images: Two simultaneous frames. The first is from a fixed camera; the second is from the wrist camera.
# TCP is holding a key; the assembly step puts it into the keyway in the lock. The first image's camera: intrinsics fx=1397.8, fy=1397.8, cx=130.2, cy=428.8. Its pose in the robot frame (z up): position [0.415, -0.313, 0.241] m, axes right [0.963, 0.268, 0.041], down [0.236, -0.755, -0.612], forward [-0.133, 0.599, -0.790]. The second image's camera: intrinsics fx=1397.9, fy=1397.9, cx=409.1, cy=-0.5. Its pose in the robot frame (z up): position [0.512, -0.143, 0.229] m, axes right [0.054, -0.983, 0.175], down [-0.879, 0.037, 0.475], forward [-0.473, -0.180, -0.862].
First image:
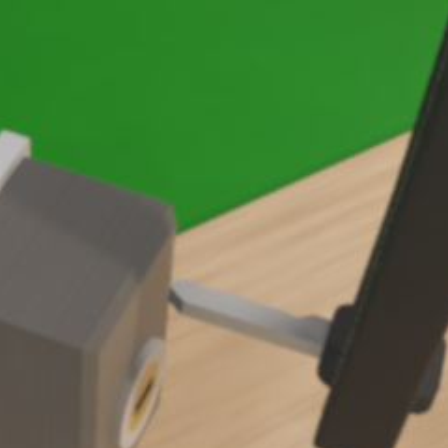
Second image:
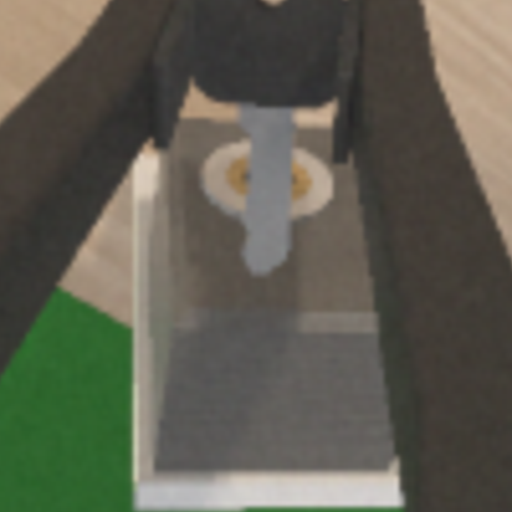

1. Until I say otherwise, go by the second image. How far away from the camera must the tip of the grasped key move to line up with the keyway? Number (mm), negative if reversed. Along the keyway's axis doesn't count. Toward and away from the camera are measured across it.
24.8
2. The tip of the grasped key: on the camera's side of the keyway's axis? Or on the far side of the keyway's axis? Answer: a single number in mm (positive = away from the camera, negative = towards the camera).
-24.8
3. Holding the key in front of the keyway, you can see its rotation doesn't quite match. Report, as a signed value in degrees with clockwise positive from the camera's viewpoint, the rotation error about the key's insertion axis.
+11 degrees
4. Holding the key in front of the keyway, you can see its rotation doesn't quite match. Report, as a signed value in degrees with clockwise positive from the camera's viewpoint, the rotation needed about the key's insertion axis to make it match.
-11 degrees
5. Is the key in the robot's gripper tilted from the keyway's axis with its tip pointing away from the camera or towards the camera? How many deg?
towards, 4 degrees
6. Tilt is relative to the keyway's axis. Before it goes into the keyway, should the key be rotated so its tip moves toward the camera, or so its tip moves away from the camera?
It should be rotated so its tip moves away from the camera.
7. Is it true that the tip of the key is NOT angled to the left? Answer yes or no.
yes
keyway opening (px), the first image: x=143, y=395
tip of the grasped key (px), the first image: x=170, y=289
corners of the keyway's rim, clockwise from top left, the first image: x=153, y=374, x=152, y=385, x=134, y=417, x=135, y=406
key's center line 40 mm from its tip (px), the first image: x=405, y=364
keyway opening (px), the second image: x=268, y=178
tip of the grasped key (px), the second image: x=260, y=267
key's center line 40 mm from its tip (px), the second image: x=270, y=7
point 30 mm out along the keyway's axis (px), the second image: x=297, y=11
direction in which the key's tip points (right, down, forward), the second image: [-0.07, 0.92, 0.40]
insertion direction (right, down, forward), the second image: [-0.18, 0.88, 0.45]
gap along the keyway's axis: 2.0 mm
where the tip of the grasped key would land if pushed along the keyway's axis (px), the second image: x=258, y=278
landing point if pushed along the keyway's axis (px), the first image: x=159, y=286
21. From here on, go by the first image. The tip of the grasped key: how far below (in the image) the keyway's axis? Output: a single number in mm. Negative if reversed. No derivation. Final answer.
-18.5
